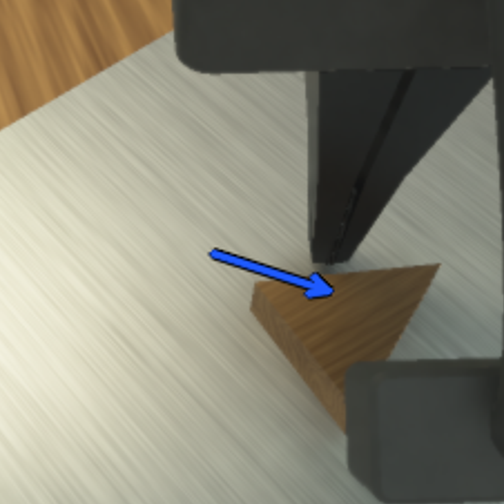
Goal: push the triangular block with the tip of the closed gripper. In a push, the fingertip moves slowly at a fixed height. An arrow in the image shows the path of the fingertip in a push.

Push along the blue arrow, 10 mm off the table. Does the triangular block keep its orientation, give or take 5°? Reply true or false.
true
